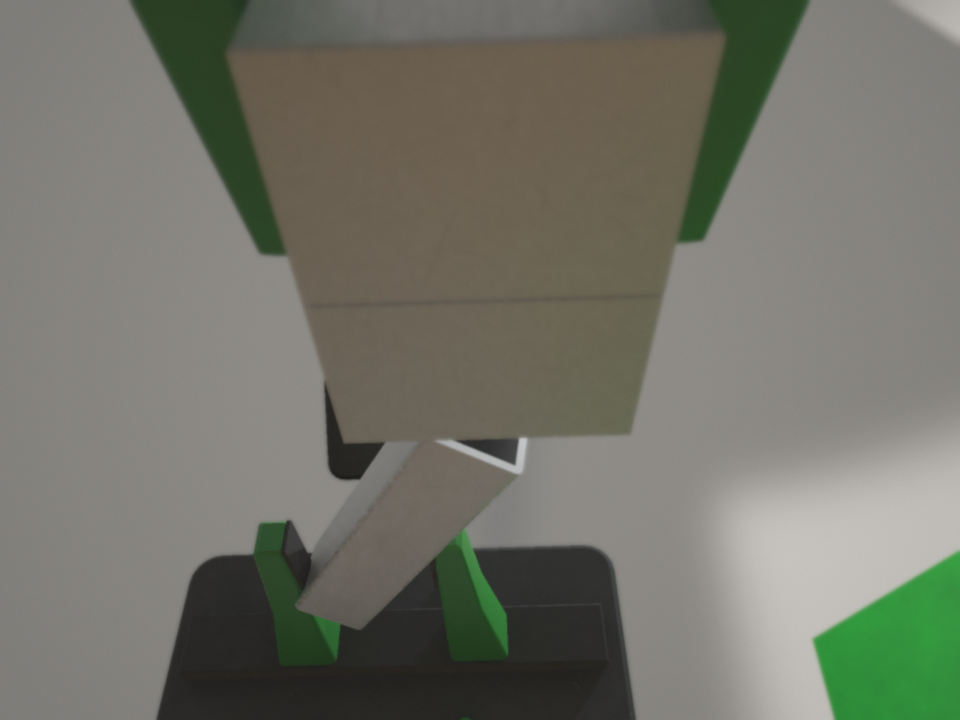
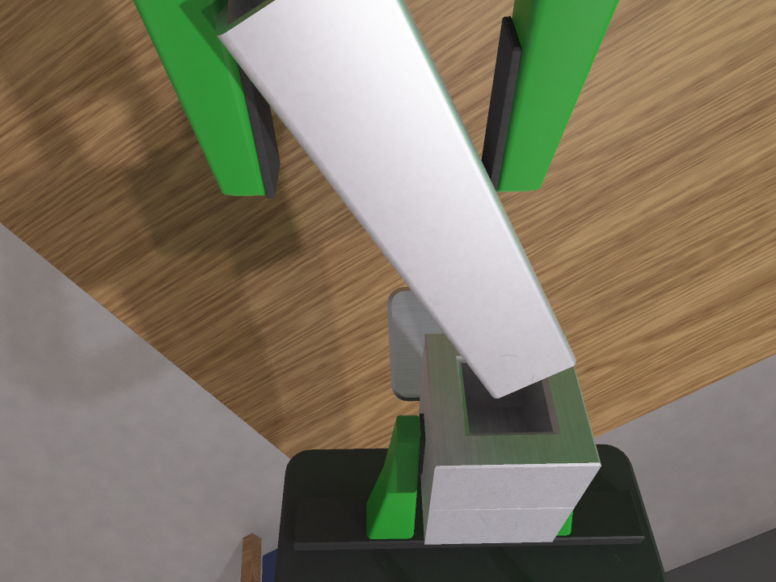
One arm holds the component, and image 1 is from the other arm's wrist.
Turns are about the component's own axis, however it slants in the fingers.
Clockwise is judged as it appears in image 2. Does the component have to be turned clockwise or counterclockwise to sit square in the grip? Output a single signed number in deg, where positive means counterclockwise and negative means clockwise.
-11

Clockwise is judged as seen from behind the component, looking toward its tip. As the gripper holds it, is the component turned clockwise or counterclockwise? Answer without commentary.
Counterclockwise
